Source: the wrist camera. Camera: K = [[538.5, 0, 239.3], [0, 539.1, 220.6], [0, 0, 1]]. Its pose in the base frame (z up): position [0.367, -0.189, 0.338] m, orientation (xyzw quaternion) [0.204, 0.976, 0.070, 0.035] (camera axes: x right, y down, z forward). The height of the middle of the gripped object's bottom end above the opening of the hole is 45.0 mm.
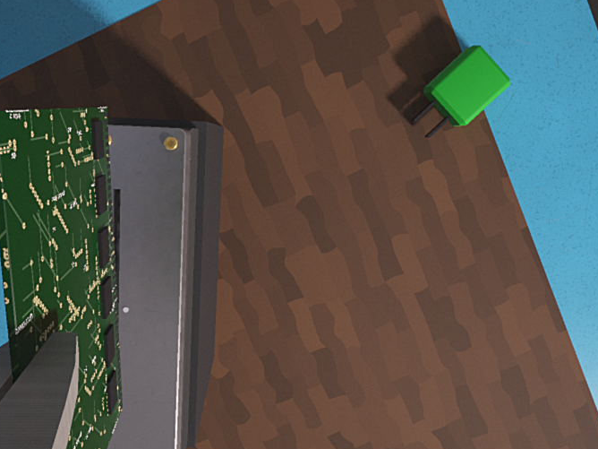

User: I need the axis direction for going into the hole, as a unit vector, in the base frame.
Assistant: [0.00, 0.00, -1.00]
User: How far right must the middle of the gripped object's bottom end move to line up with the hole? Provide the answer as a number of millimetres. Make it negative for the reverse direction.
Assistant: -12.4
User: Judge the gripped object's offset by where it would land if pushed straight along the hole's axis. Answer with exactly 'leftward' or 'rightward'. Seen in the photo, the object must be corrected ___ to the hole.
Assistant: leftward
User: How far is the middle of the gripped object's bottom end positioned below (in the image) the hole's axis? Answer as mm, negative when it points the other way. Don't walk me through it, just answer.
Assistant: -27.5
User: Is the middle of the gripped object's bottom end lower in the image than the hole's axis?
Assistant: no
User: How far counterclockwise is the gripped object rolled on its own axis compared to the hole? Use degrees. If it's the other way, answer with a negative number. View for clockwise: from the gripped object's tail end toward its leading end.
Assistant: 3
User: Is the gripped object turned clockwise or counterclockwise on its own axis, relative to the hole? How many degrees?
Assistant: counterclockwise, 3 deg
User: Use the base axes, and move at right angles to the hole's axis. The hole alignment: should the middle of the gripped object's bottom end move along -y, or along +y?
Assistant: +y
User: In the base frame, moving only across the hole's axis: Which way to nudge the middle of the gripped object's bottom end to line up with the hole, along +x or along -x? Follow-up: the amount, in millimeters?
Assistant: +x, 22.4 mm
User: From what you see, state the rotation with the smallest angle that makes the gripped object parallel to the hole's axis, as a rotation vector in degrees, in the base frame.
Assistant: [4, 1, 0]
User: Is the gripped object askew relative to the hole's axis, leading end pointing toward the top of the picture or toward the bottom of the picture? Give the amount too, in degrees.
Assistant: up, 4 deg
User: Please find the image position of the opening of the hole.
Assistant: (115,308)
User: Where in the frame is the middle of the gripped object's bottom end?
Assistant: (112,266)
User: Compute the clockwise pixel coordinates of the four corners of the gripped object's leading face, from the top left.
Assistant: (101,115), (107,115), (122,400), (117,400)
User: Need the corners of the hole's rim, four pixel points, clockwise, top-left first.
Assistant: (113,192), (120,192), (117,418), (110,417)
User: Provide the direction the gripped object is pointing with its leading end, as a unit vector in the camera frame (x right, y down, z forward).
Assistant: [0.00, -0.22, 0.98]
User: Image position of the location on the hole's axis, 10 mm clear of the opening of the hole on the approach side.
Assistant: (108,317)
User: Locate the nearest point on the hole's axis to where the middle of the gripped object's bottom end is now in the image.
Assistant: (75,355)
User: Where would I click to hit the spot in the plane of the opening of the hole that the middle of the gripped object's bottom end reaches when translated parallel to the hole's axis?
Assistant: (145,238)
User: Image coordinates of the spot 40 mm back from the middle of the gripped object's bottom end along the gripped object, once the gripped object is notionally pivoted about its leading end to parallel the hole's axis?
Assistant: (63,309)
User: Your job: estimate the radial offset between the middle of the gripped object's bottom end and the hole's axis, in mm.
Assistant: 30.2 mm
